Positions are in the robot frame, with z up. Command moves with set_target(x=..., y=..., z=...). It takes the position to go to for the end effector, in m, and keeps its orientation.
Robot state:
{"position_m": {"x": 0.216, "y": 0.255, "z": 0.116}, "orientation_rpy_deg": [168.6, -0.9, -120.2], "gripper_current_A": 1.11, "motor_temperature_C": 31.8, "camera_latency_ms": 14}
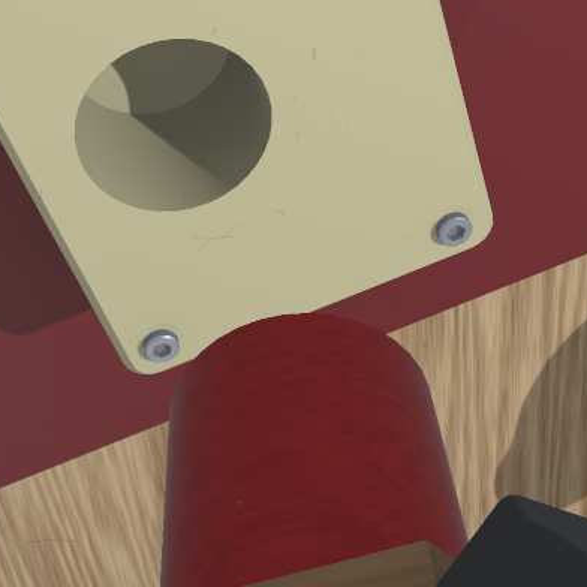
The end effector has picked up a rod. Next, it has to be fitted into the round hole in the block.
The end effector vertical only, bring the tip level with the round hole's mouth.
set_target(x=0.216, y=0.255, z=0.077)

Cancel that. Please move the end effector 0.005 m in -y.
set_target(x=0.216, y=0.250, z=0.116)
